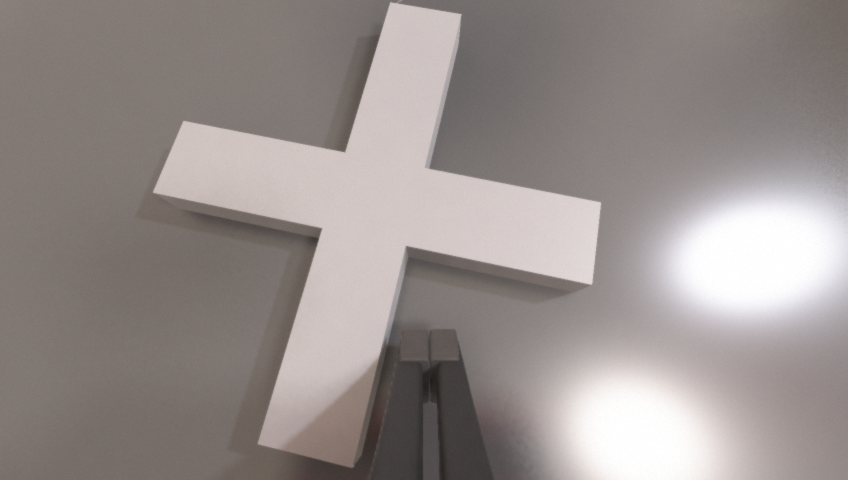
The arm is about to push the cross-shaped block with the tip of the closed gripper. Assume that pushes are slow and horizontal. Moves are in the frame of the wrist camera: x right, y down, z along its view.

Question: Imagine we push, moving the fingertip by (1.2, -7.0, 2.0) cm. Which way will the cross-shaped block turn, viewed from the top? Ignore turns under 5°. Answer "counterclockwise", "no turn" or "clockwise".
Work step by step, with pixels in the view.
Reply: The push goes from (429, 350) to (459, 150).
In the view, it goes mostly up.
The center of mass is at (377, 205).
The push's line passes right of the center of mass.
Pushing up, right of the center of mass, turns it counterclockwise.
Answer: counterclockwise

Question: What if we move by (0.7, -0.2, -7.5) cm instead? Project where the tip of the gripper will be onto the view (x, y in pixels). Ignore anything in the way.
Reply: (484, 472)

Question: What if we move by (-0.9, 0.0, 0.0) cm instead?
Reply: (401, 350)

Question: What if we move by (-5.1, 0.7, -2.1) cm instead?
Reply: (245, 395)

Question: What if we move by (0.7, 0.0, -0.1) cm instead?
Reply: (449, 351)

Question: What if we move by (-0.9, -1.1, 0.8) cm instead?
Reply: (401, 312)
